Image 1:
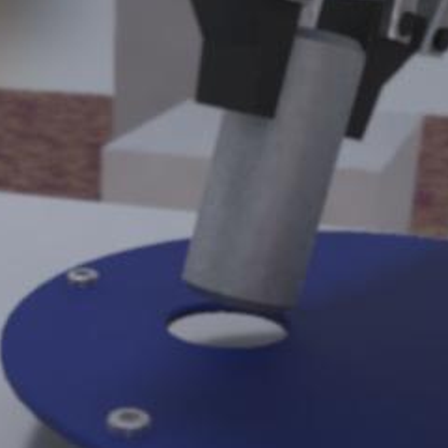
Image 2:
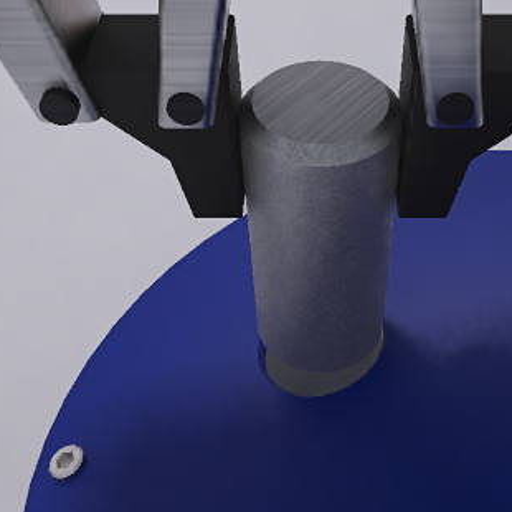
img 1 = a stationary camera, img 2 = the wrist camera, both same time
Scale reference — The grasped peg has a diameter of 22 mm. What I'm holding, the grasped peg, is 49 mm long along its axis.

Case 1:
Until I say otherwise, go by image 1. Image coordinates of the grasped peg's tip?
x=236, y=300
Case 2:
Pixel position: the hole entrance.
x=227, y=323
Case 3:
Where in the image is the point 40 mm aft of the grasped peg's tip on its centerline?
x=293, y=84
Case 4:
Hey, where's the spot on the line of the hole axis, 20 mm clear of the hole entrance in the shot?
x=234, y=221
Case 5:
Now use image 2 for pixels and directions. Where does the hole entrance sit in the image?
x=320, y=339
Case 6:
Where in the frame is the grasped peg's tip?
x=320, y=327
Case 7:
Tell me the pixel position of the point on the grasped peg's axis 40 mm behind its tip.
x=320, y=153
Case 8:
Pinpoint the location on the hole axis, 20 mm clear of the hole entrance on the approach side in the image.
x=287, y=267
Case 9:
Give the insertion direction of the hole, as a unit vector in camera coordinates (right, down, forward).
[0.27, 0.66, 0.70]
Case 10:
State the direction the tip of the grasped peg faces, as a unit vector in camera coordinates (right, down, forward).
[0.00, 0.67, 0.74]
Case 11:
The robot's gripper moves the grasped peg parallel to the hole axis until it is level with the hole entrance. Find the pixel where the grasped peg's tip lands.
x=327, y=342
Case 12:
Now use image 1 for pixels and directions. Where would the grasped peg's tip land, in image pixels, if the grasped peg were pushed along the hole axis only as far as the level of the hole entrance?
x=234, y=322
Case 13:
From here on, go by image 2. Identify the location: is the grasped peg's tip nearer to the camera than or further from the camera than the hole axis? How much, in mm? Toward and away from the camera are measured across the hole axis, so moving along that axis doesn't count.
Nearer, 1 mm
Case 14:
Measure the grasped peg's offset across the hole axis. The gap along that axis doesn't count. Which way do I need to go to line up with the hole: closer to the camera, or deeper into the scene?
Deeper into the scene.
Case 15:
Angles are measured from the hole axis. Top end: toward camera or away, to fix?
away
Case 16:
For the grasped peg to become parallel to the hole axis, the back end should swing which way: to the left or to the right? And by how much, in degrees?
Left, 15°
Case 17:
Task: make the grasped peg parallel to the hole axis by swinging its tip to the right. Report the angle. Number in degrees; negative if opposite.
15
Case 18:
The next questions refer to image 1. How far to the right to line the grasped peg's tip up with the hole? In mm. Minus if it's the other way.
-1
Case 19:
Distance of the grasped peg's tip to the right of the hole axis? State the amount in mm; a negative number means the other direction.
1
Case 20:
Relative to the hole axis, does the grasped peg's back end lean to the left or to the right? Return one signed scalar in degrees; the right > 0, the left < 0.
11
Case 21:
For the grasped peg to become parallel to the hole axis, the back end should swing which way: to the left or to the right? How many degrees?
Left, 11°
